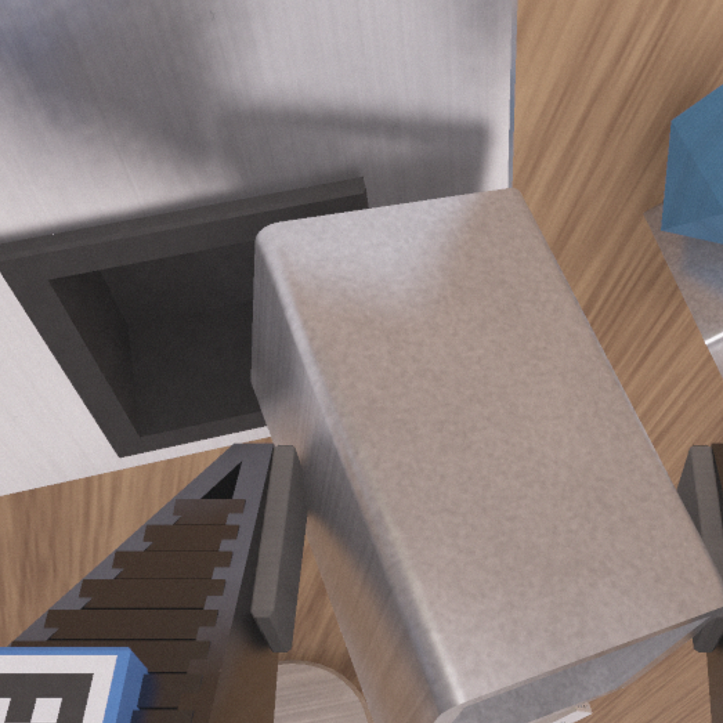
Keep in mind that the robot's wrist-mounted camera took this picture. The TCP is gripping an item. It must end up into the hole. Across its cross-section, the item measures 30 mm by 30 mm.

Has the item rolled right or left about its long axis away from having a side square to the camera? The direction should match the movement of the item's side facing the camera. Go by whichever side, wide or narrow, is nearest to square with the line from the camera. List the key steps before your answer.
Across its tip, its midline runs from (252, 318) to (493, 273)
Square to the camera, that would run from (260, 345) to (496, 244)
So it's rolled about 22° right
=> Right
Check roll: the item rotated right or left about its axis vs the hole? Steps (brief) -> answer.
Across its tip, its midline runs from (252, 318) to (493, 273)
Matched to the hole, that would run from (255, 333) to (497, 257)
So it's rolled about 12° right
=> Right
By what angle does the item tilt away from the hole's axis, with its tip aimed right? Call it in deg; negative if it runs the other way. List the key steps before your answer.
Tip at (379, 294)
50 mm back along its center line: (552, 693)
If it were straight, that would be at (491, 697)
The difference has a component of 69.0 px right
At about 10.39 px/mm, that's 69.0 / 10.39 = 6.6 mm
Its tail end leans asin(6.6 / 50) = 8° that way, so its tip points left
=> -8
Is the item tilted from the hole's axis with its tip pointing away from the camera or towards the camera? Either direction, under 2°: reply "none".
Towards
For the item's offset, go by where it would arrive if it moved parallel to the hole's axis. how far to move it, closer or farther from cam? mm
farther, 8.1 mm
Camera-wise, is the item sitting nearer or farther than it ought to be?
nearer
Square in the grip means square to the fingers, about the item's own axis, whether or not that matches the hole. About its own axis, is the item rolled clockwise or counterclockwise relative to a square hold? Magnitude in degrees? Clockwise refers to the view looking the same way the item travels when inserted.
Clockwise, 15°
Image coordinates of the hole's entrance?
(227, 341)
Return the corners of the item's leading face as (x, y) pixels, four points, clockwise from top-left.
(255, 225), (526, 185), (467, 343), (250, 390)
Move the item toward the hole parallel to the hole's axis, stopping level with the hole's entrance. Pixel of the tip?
(372, 268)
